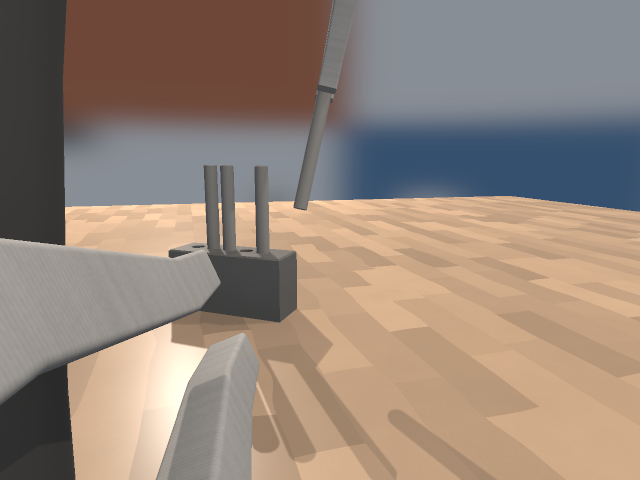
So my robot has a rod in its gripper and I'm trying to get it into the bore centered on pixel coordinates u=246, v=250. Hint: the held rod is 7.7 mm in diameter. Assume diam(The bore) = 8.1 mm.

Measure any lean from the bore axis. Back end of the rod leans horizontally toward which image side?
Right
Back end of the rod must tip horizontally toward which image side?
Left
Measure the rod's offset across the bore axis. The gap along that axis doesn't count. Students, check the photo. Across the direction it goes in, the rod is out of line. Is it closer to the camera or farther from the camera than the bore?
Closer
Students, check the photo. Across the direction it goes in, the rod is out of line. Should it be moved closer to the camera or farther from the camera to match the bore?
Farther
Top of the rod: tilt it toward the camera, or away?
Toward
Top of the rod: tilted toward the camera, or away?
Away
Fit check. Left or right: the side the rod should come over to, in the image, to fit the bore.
Left
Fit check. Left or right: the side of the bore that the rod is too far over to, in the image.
Right
